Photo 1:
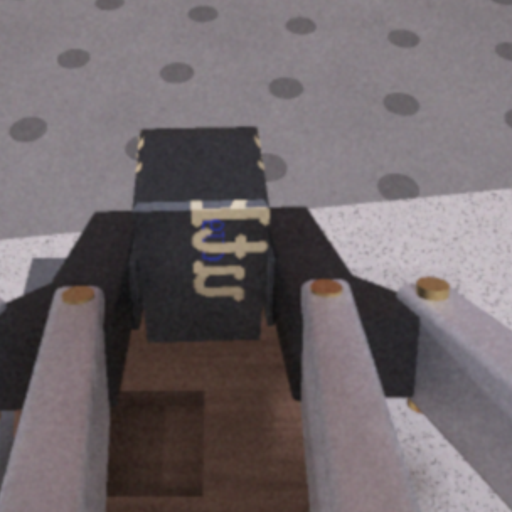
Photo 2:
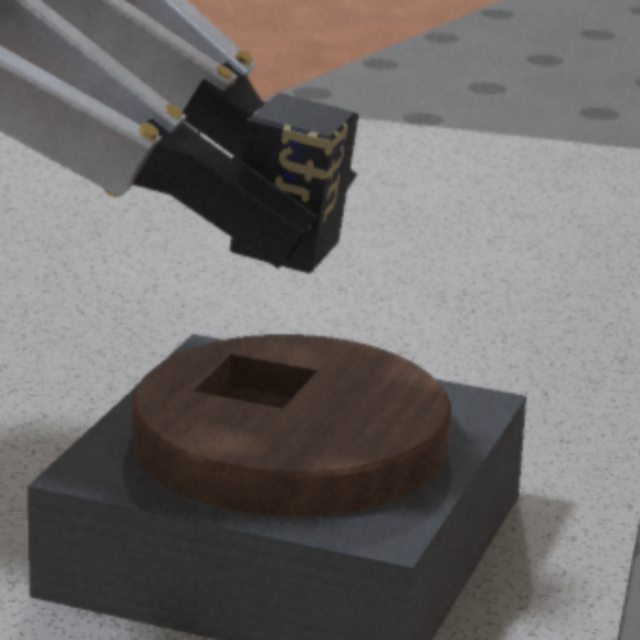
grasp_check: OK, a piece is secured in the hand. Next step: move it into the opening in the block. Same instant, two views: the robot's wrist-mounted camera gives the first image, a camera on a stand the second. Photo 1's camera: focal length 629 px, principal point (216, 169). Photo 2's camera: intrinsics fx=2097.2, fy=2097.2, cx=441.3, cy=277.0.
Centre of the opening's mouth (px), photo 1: (151, 440)
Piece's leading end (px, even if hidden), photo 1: (203, 299)
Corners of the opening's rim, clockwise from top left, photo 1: (106, 390), (204, 390), (202, 497), (92, 496)
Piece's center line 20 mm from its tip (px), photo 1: (201, 232)
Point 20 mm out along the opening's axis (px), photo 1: (145, 406)
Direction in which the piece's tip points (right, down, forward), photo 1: [0.00, 0.77, 0.64]
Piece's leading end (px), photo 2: (284, 249)
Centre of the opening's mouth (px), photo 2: (256, 380)
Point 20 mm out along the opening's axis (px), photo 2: (257, 312)
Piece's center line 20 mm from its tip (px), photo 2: (295, 177)
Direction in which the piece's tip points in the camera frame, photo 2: [-0.16, 0.90, 0.41]
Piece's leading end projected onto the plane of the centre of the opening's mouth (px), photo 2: (279, 408)
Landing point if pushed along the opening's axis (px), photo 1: (206, 393)

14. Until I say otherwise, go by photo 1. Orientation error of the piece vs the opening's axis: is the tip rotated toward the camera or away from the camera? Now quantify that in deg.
6.4° toward

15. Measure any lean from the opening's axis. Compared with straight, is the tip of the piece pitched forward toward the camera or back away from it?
The tip is pitched forward toward the camera.

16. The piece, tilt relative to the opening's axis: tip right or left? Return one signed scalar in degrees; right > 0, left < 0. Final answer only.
-1.1

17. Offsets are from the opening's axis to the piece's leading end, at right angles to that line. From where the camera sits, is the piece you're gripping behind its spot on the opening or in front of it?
Behind

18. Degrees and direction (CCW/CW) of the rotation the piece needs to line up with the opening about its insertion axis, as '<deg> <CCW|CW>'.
2.2 CW

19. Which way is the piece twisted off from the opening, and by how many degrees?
Counterclockwise, 2.2°
